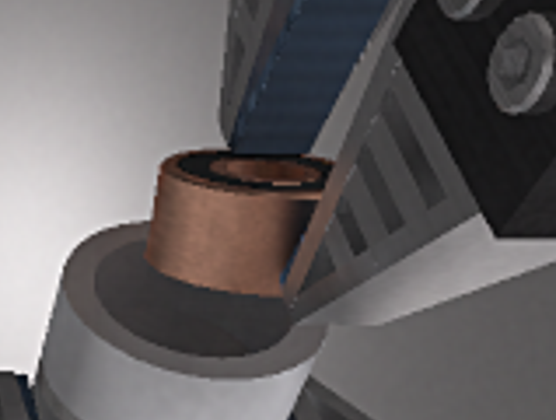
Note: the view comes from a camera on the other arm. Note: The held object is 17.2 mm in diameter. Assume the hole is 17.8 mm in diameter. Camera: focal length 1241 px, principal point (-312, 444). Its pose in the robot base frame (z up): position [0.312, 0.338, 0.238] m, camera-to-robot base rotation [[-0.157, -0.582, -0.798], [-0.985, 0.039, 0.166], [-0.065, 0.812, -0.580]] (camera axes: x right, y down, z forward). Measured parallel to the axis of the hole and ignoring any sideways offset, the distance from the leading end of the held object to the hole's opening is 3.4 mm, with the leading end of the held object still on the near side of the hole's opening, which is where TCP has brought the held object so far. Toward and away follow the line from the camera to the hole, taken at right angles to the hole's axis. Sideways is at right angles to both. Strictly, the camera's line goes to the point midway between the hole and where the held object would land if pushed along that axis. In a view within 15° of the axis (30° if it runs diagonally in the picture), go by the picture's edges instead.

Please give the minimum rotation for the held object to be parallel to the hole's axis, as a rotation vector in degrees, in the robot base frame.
[-3, -19, -1]
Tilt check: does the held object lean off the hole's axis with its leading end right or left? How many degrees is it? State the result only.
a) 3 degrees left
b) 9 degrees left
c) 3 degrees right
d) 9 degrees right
d
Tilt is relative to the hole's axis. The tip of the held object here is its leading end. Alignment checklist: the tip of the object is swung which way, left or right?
right
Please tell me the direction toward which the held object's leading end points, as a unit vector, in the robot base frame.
[-0.87, 0.10, 0.48]
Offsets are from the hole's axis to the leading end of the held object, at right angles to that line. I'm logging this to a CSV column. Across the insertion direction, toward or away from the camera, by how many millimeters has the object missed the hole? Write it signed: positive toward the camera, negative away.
-2
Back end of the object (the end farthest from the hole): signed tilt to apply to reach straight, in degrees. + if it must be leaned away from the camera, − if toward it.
-17°
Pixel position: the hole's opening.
(192, 294)
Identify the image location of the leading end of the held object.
(245, 264)
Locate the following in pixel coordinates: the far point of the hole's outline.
(212, 244)
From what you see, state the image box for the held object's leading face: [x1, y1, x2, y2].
[145, 237, 351, 295]
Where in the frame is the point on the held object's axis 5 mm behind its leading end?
(256, 209)
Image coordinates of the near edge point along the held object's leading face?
(231, 291)
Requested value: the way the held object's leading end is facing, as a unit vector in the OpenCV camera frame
[0.00, 0.90, 0.44]
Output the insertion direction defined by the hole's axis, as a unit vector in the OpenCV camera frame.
[0.00, 0.71, 0.71]
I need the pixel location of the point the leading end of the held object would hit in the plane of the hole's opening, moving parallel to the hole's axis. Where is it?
(234, 294)
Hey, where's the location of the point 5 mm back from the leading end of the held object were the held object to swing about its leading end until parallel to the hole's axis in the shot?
(264, 217)
